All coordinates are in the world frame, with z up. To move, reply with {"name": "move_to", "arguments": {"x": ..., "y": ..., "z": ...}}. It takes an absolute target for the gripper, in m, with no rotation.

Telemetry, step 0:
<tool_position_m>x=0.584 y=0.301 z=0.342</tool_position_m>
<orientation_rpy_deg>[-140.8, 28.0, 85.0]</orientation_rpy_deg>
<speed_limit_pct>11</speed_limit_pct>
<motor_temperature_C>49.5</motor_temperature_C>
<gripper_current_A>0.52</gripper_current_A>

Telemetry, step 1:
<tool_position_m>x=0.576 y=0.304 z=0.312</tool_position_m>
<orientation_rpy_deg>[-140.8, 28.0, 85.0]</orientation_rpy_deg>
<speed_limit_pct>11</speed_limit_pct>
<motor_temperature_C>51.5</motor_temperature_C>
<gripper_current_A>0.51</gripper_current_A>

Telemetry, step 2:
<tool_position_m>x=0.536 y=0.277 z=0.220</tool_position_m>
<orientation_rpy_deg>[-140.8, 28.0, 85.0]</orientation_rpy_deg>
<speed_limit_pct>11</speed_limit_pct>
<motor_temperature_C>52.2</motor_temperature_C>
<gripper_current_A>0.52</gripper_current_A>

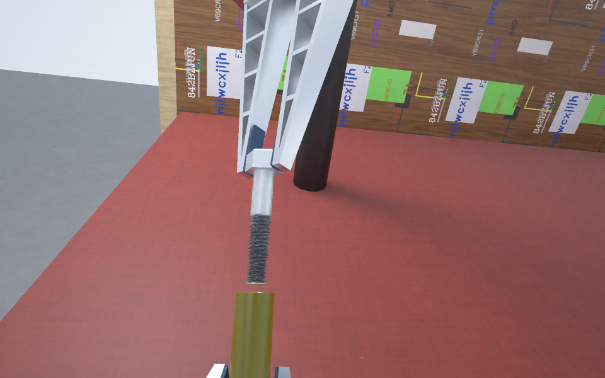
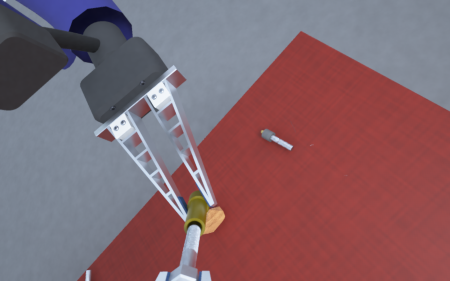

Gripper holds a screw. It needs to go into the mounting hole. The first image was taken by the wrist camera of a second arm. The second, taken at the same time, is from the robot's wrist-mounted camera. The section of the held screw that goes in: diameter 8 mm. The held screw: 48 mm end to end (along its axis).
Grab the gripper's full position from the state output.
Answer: x=0.536 y=0.277 z=0.220

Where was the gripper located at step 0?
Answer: x=0.584 y=0.301 z=0.342
